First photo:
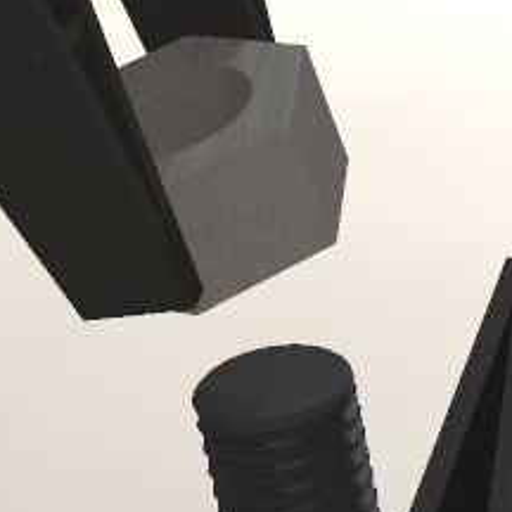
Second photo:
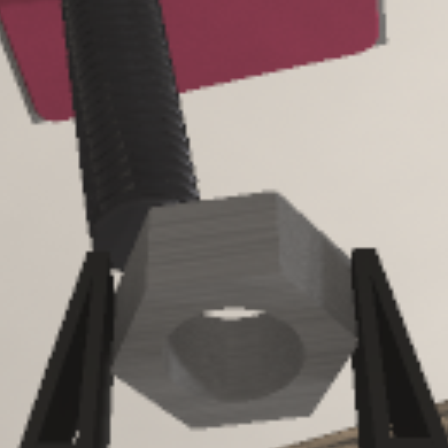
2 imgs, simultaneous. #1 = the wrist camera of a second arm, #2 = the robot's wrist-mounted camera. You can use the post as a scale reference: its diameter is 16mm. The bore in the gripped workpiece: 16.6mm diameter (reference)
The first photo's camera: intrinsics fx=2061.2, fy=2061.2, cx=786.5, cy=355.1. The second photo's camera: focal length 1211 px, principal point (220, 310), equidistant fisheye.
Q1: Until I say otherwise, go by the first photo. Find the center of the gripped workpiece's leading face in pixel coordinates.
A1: (216, 228)

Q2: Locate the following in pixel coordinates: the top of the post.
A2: (272, 381)

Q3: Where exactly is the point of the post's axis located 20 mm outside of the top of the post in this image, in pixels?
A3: (231, 194)

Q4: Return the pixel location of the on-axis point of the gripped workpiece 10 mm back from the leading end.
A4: (180, 143)

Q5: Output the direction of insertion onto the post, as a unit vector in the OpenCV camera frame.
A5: [0.06, 0.86, 0.50]

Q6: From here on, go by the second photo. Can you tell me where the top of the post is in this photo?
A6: (148, 240)

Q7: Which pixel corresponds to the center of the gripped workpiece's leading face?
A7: (232, 273)

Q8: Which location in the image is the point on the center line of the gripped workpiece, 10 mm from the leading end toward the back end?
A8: (232, 334)

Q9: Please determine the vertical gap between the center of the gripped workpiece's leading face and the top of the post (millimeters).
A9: 12.0 mm

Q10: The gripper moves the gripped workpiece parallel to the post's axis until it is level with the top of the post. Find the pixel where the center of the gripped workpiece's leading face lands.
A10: (216, 200)

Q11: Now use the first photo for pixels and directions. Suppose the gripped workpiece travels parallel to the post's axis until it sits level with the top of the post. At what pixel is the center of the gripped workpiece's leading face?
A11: (240, 335)

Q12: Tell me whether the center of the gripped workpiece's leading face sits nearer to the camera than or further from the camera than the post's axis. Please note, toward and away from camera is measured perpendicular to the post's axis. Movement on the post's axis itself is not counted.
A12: further

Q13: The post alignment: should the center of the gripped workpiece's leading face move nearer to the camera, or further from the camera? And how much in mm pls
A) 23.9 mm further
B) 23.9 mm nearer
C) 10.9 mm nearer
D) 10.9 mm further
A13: C

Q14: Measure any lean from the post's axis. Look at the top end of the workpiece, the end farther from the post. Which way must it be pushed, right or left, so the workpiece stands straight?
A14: Right

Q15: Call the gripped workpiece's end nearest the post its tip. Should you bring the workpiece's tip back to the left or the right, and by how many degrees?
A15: The left, 9°

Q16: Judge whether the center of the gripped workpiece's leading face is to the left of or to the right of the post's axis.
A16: left

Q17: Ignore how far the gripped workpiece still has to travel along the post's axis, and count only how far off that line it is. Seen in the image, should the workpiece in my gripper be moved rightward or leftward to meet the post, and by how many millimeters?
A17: Rightward, 2.0 mm

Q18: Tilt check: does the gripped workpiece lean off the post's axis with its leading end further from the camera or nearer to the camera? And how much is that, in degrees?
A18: further, 6 deg

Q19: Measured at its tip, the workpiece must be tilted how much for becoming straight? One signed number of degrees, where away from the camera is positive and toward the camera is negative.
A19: -6°

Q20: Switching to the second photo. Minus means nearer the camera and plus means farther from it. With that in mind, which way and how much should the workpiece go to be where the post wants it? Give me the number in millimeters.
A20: +5.3 mm

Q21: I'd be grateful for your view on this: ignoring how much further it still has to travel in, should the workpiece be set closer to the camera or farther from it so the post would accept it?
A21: farther
